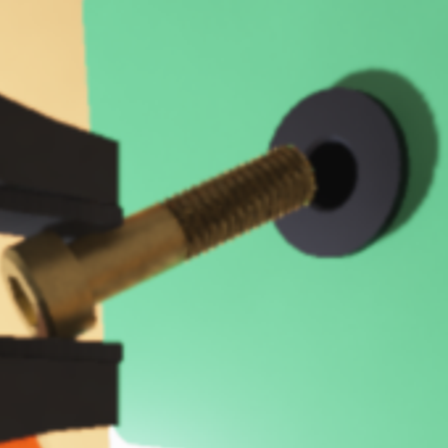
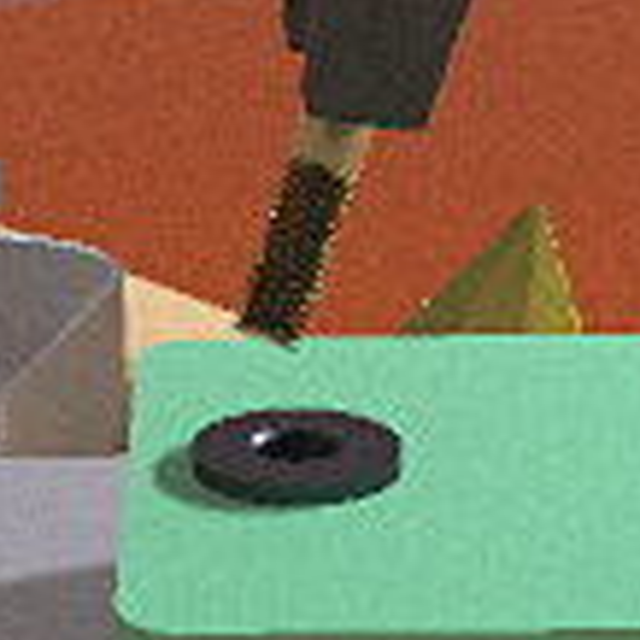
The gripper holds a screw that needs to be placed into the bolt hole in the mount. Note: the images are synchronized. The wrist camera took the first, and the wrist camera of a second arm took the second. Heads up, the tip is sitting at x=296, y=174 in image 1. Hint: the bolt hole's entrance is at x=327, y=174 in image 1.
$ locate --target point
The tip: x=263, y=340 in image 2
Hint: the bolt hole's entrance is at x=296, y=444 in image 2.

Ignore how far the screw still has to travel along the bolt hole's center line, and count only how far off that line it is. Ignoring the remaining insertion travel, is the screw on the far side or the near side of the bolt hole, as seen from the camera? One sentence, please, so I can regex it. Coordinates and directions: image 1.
It is on the near side.
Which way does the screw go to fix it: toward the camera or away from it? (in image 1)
Away from the camera, 3.5 mm.
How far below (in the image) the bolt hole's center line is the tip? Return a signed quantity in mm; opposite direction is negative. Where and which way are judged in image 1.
0.3
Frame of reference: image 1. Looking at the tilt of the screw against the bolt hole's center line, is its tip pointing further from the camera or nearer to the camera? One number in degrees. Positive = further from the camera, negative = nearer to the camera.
-17
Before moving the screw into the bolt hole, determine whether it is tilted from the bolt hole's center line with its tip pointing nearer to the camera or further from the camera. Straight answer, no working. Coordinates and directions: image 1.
nearer
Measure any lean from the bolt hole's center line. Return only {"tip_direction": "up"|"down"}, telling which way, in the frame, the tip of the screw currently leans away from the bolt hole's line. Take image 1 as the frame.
{"tip_direction": "up"}
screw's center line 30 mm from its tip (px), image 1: x=89, y=271
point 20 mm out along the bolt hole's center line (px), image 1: x=229, y=165
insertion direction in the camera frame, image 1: [0.70, -0.14, 0.70]
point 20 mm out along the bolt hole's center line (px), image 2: x=295, y=264
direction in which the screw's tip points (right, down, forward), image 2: [-0.33, 0.93, -0.16]
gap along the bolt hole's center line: 11.4 mm
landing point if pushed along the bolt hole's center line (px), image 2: x=265, y=441
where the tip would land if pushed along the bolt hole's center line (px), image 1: x=347, y=178
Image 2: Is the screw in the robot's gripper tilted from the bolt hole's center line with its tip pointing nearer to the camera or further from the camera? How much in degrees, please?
nearer, 23 degrees
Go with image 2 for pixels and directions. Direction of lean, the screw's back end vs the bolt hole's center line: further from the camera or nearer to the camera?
further
